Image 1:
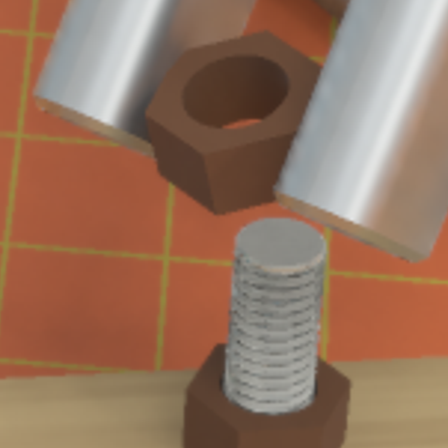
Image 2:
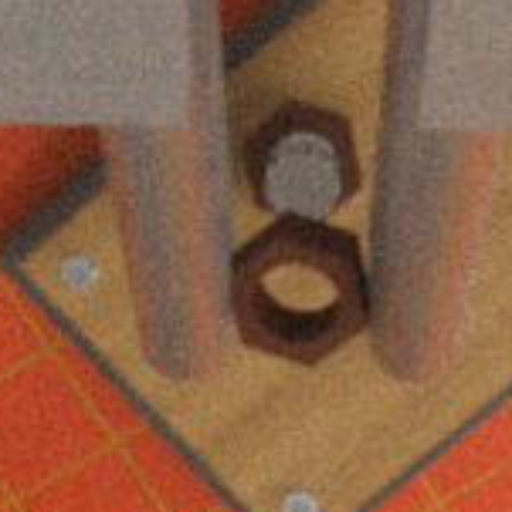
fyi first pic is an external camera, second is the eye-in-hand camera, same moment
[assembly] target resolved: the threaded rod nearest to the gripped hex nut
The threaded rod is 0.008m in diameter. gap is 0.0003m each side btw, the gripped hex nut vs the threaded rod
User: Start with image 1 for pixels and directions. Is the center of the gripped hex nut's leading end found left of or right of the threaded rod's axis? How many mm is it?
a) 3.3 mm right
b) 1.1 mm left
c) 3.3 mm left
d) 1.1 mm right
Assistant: c
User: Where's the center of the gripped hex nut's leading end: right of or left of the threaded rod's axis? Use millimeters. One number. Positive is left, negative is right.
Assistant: 3.3
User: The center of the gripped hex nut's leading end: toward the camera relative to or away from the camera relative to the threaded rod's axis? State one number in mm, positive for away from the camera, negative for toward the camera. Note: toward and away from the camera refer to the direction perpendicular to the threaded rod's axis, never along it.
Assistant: -6.0
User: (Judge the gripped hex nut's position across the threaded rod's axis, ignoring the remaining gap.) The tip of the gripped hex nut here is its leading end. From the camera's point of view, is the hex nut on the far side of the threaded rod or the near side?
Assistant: The near side
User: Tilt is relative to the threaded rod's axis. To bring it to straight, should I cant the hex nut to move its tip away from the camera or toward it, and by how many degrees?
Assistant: Tip toward the camera, 10°
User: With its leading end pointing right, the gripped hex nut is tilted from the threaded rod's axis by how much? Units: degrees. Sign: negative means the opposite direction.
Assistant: 12
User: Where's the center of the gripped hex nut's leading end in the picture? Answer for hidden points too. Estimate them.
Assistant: (248, 155)
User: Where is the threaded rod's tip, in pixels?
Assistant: (281, 241)
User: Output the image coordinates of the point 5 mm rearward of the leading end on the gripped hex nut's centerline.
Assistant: (238, 108)
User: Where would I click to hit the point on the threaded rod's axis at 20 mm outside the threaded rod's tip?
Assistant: (299, 32)
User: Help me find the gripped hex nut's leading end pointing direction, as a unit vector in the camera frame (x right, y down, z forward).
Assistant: [0.19, 0.63, 0.76]
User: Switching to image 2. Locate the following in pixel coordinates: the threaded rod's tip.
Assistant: (302, 187)
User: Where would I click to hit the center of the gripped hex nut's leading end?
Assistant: (303, 273)
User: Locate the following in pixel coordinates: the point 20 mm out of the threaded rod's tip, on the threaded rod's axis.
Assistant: (302, 221)
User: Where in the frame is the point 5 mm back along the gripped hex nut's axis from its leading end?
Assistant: (298, 295)
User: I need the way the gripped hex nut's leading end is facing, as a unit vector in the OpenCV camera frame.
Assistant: [0.07, -0.48, 0.87]
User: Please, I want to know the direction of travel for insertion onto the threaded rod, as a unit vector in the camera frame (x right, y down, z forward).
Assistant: [-0.03, -0.25, 0.97]
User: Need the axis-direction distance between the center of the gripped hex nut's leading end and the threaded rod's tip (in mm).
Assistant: 11.9 mm
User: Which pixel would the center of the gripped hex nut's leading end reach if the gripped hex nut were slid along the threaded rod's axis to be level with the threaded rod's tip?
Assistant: (303, 250)
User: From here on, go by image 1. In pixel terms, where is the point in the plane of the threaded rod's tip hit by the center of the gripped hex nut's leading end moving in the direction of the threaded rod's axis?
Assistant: (239, 279)
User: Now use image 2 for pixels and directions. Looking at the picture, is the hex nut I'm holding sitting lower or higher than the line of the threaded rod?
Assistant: lower
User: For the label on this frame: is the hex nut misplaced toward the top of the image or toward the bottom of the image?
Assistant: Bottom
